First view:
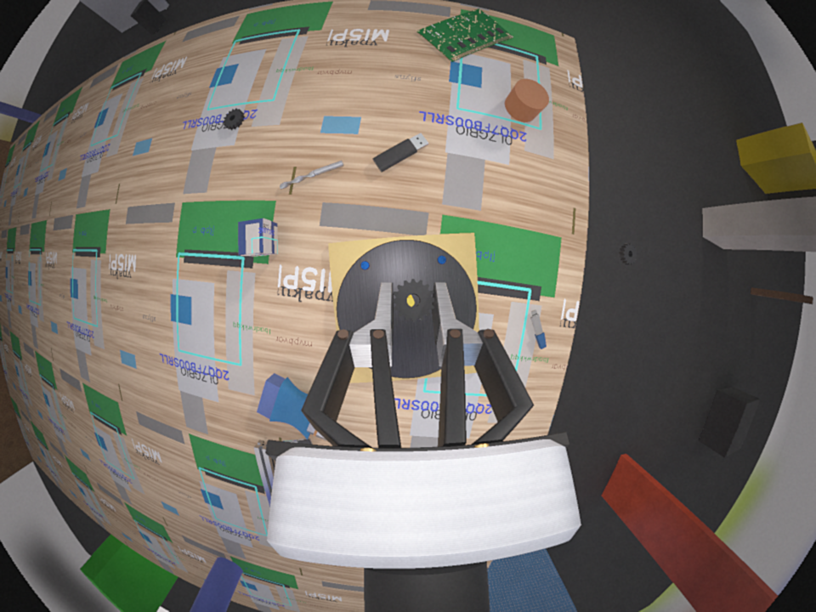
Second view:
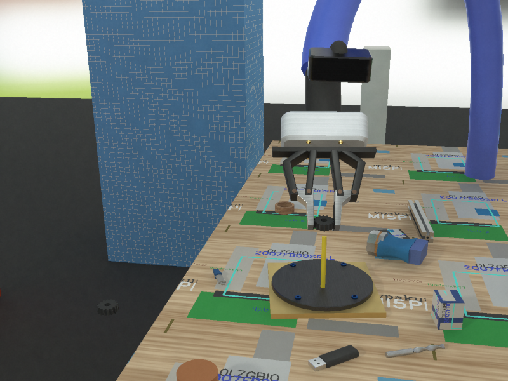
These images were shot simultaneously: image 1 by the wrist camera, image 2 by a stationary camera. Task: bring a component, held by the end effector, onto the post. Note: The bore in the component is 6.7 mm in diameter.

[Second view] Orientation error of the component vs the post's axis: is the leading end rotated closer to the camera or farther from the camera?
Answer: Farther

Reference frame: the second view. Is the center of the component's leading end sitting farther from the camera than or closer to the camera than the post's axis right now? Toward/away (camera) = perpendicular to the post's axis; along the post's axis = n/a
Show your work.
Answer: Leading end at [323, 226], post at [324, 236]
Gap along the axis ≈ 13.0 mm
Pushed straight on, it lands at [323, 237]
Its miss has a component of 1.0 px closer to the camera
Scale that way ≈ 0.38 px/mm
Offset = 1.0 / 0.38 = 2.6 mm
Answer: Closer
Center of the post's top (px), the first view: [409, 302]
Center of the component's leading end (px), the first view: [413, 300]
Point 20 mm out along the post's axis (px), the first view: [411, 307]
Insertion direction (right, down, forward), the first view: [-0.03, -0.13, 0.99]
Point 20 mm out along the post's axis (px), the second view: [324, 219]
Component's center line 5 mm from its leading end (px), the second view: [323, 222]
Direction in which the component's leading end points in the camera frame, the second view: [0.01, 0.89, 0.45]
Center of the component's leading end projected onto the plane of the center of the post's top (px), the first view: [411, 298]
